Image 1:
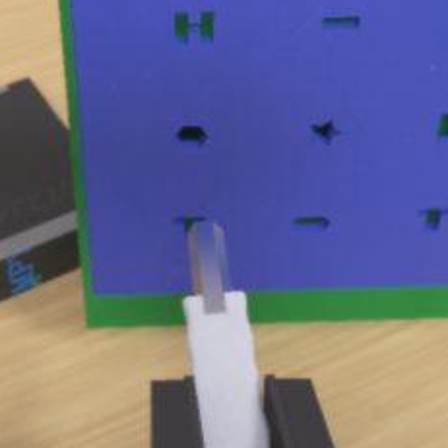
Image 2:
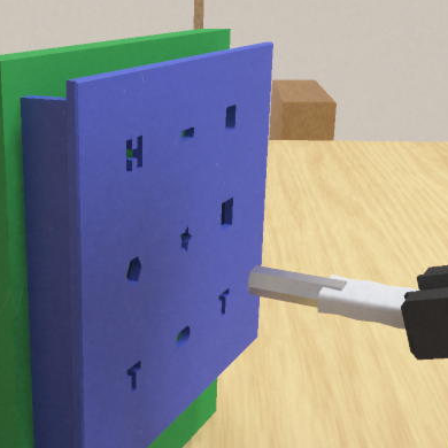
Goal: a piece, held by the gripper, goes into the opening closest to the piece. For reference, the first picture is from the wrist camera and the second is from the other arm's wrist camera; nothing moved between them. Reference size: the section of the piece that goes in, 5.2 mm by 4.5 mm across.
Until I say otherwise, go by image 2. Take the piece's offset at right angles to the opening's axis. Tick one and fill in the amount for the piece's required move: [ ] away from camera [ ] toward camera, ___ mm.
Away from camera, 1 mm

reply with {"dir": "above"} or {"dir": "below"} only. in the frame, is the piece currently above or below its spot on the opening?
{"dir": "above"}

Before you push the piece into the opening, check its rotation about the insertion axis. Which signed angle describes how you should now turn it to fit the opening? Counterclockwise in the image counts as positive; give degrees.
-8°
